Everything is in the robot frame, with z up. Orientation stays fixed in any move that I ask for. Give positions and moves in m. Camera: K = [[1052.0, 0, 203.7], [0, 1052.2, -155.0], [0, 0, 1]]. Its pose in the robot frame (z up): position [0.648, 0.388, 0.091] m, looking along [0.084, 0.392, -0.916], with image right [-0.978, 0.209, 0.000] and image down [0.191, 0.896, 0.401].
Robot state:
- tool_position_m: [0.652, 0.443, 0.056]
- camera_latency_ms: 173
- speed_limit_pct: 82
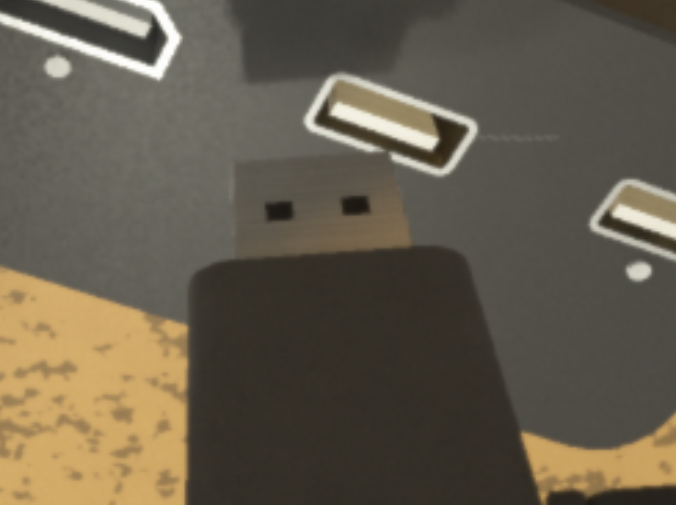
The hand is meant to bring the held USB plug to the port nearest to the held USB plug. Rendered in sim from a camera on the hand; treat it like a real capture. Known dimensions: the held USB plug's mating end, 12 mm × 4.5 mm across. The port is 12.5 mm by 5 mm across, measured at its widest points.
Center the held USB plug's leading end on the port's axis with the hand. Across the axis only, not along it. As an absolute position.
[0.645, 0.446, 0.056]
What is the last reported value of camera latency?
173 ms
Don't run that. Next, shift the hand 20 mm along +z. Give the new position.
[0.652, 0.443, 0.076]
